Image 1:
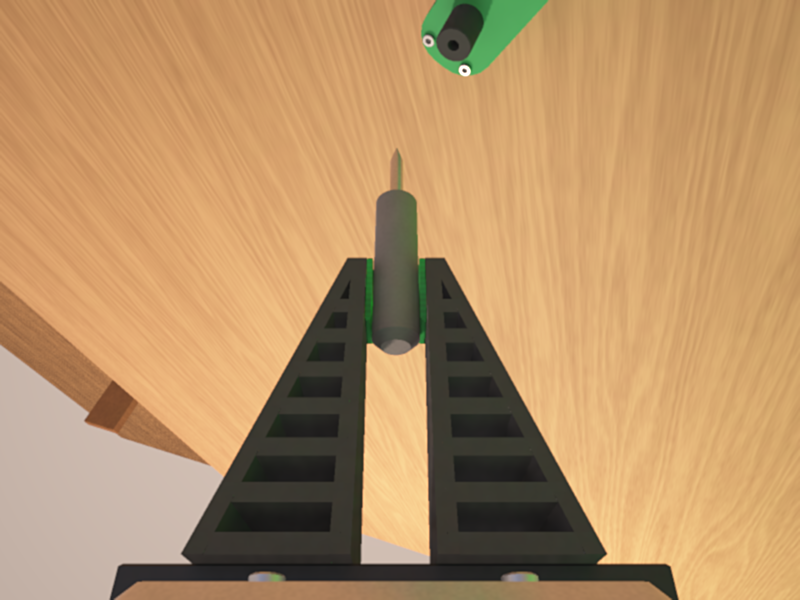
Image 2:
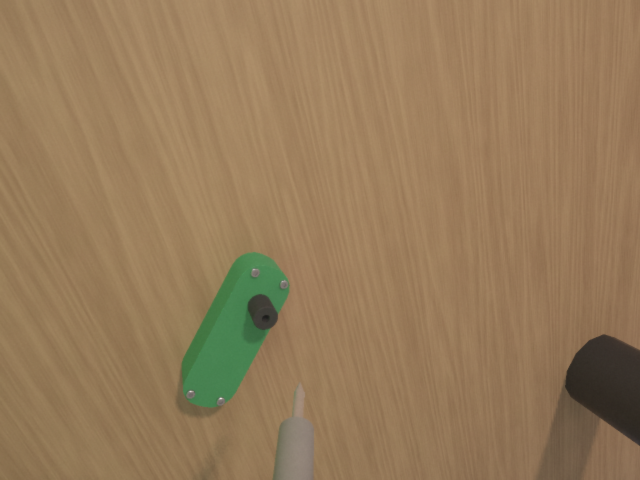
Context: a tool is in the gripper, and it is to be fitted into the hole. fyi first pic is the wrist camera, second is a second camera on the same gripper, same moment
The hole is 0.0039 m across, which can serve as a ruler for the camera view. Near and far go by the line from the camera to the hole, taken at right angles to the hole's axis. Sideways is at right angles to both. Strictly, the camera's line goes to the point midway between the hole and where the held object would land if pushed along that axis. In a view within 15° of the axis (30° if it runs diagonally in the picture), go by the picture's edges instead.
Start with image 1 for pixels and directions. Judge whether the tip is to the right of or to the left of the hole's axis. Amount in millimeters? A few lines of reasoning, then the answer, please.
Tip at [396, 148], hole at [453, 45]
Gap along the axis ≈ 49.9 mm
Pushed straight in, it lands at [452, 47]
Its miss has a component of 0.2 px to the left
Scale that way ≈ 3.19 px/mm
Offset = 0.2 / 3.19 = 0.1 mm
=> 0.1 mm left
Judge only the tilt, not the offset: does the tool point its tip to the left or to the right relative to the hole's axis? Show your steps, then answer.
Tip at [396, 148]
50 mm back along its center line: [396, 296]
If it were straight, that would be at [320, 288]
The difference has a component of 68.9 px to the right
At about 4.4 px/mm, that's 68.9 / 4.4 = 15.7 mm
Its back end leans asin(15.7 / 50) = 18° that way, so its tip points to the left
=> left
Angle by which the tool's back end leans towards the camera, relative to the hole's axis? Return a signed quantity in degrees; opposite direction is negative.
9
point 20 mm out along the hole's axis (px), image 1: [433, 82]
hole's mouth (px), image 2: [265, 318]
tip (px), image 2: [299, 382]
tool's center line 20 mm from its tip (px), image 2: [296, 427]
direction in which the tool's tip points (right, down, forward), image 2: [0.00, -0.33, 0.95]
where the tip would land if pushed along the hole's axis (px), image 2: [266, 317]
